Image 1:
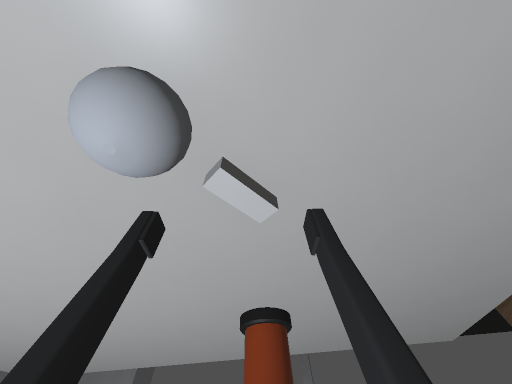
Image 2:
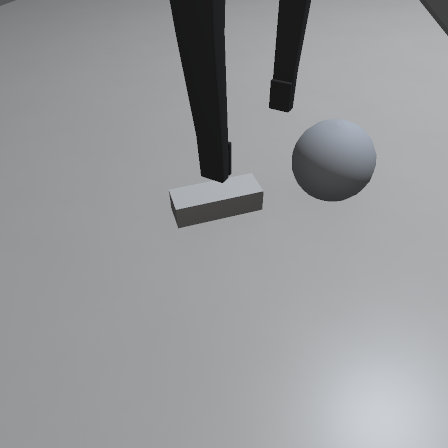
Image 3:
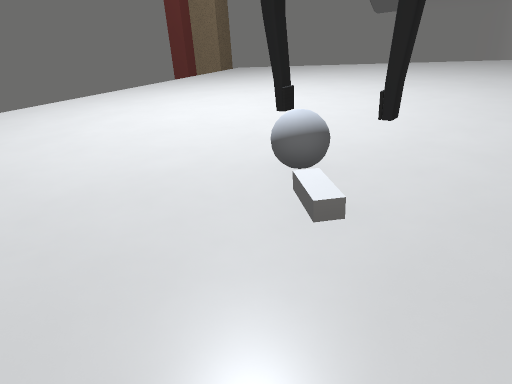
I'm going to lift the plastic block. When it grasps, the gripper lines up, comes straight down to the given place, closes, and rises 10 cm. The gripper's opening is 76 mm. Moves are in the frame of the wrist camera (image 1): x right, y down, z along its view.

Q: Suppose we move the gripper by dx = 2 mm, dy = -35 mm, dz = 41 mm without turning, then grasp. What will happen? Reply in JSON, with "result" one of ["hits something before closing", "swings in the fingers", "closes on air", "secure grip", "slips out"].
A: {"result": "slips out"}

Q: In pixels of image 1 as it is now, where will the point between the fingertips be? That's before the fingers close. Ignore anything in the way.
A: [243, 164]

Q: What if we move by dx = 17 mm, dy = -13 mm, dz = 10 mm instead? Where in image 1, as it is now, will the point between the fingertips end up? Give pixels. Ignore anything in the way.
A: [264, 194]

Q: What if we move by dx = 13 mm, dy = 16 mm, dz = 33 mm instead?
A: [257, 234]
